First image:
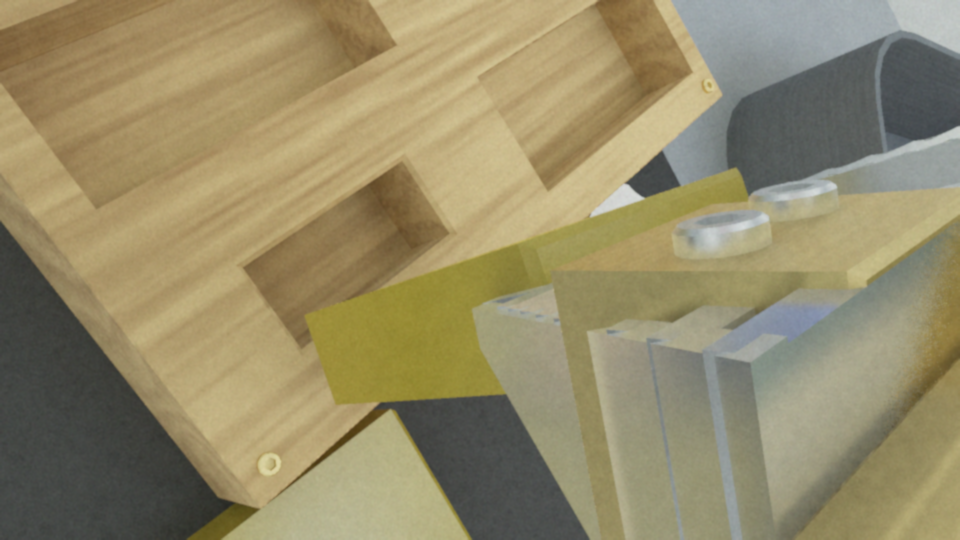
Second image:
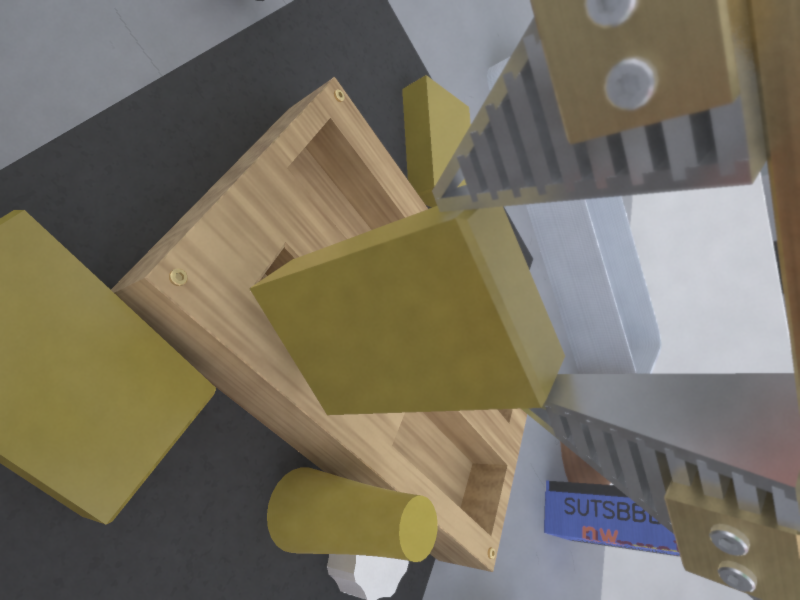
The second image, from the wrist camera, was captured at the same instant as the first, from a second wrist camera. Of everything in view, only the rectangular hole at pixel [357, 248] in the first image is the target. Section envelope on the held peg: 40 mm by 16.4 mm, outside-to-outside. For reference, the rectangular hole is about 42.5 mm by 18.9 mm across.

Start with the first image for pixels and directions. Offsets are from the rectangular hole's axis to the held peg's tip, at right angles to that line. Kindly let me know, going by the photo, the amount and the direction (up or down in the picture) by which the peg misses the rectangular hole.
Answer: Down, 17 mm
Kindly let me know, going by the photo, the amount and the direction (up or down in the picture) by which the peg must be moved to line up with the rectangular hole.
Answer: Up, 17 mm
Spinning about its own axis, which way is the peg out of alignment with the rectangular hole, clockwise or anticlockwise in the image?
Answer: It's out clockwise.
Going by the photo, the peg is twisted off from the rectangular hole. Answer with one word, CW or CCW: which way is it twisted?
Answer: CW
